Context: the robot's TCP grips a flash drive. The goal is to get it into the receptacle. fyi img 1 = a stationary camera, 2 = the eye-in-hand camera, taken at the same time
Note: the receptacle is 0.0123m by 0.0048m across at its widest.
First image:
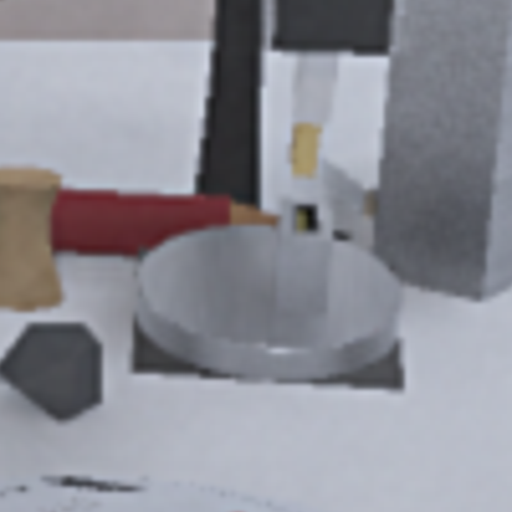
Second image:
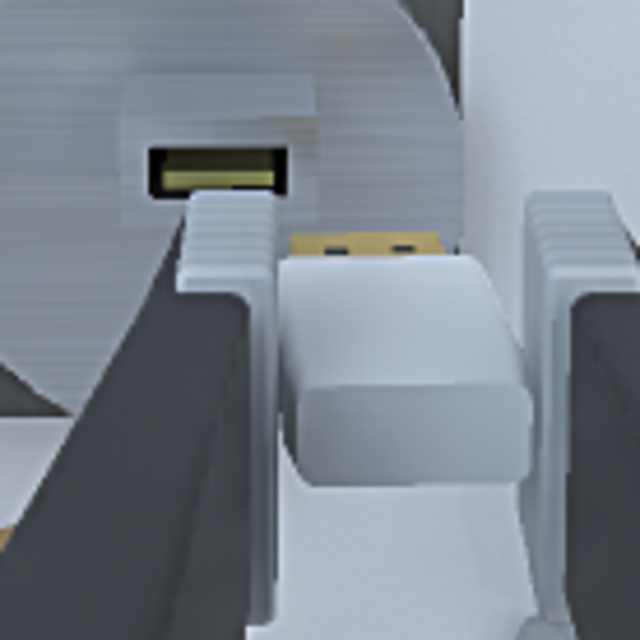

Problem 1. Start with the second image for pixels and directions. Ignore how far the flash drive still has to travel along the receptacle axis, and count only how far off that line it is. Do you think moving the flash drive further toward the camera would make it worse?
No

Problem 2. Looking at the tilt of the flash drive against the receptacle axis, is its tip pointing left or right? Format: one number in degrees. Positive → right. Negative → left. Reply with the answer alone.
-2

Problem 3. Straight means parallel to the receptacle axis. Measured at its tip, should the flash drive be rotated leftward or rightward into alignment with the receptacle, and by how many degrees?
Rightward, 2°

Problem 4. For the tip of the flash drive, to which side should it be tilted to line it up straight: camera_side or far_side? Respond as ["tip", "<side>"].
["tip", "camera_side"]
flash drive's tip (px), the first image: (302, 163)
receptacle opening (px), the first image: (306, 219)
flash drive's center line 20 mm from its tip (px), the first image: (315, 67)
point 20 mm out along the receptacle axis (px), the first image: (314, 124)
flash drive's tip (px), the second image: (363, 258)
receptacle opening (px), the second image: (218, 172)
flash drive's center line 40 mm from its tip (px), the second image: (412, 425)
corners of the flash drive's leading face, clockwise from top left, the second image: (290, 233), (437, 230), (437, 284), (290, 287)
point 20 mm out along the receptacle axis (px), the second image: (215, 241)
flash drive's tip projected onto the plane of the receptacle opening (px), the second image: (354, 197)
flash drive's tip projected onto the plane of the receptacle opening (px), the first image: (294, 246)

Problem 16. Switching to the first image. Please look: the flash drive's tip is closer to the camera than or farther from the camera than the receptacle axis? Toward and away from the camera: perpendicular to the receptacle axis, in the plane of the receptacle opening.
closer
